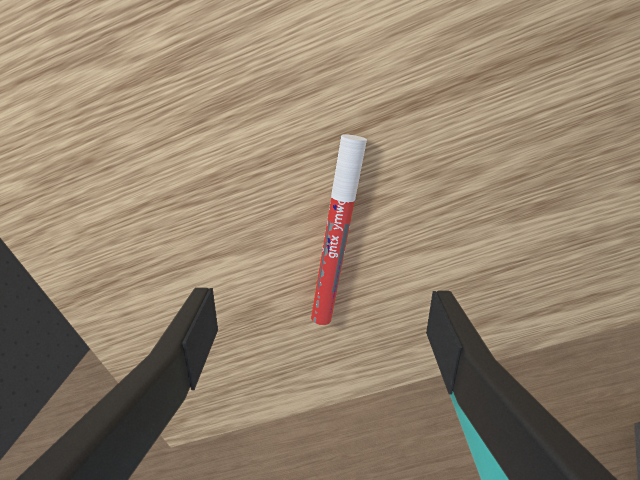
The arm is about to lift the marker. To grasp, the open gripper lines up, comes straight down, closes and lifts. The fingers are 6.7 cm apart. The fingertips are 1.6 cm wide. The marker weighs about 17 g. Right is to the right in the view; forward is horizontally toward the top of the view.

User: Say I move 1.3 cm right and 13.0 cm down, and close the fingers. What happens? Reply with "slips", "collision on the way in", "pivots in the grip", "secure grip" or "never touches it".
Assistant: never touches it

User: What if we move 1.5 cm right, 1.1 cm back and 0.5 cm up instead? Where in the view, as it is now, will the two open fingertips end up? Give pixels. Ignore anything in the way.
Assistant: (262, 349) and (475, 352)
